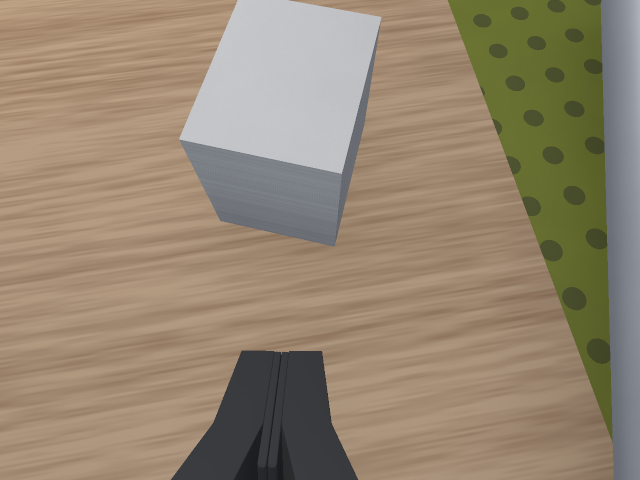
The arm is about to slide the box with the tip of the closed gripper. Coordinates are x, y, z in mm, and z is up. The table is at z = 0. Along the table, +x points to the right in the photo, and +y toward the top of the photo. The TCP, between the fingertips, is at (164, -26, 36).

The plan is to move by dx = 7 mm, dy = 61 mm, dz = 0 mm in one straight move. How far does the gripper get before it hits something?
About 47 mm

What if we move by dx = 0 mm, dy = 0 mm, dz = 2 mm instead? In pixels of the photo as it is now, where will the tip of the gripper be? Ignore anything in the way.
(282, 380)

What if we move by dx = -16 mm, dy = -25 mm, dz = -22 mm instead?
(233, 469)

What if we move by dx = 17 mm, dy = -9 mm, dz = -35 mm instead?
(337, 415)
